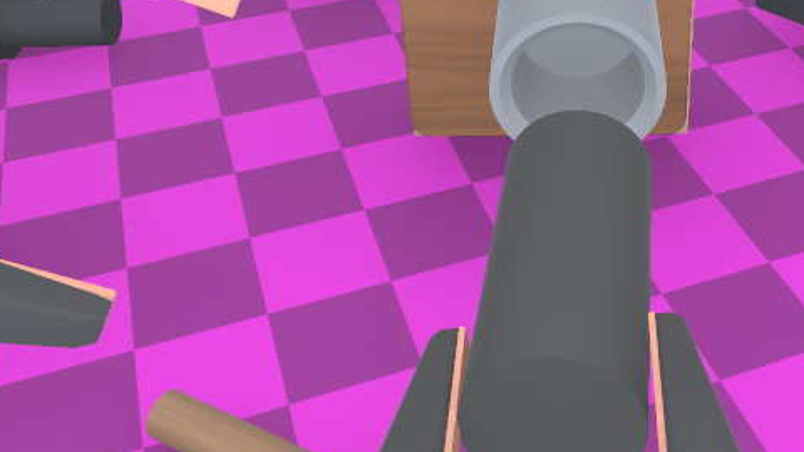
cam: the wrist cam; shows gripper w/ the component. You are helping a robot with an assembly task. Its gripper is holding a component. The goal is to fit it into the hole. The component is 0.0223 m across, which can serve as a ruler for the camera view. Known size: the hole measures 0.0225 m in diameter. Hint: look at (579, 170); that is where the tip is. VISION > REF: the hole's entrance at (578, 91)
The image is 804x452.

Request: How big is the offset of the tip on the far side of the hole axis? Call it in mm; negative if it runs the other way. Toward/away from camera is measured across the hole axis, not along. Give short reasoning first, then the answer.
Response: Tip at (579, 170), hole at (578, 91)
Gap along the axis ≈ 17.8 mm
Pushed straight in, it lands at (578, 106)
Its miss has a component of 14.9 px to the far side
Scale that way ≈ 5.03 px/mm
Offset = 14.9 / 5.03 = 3.0 mm
Answer: 3.0

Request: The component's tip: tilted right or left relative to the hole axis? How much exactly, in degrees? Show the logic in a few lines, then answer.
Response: Tip at (579, 170)
30 mm back along its center line: (564, 308)
If it were straight, that would be at (580, 309)
The difference has a component of 15.5 px left
At about 7.66 px/mm, that's 15.5 / 7.66 = 2.0 mm
Its back end leans asin(2.0 / 30) = 4° that way, so its tip points right
Answer: 4 degrees right

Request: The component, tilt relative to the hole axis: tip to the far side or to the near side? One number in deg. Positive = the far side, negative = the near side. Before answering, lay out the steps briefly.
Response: If it were straight, the component would be seen about 37° from end-on
It's seen about 37° from end-on
Its back end leans 37 - 37 = 0°
Answer: 0

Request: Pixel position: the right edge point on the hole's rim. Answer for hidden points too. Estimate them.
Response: (645, 90)

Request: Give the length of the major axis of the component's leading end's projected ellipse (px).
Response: 145

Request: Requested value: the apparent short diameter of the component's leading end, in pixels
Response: 116

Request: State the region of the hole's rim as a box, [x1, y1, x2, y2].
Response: [510, 33, 645, 146]

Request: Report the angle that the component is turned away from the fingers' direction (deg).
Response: 4
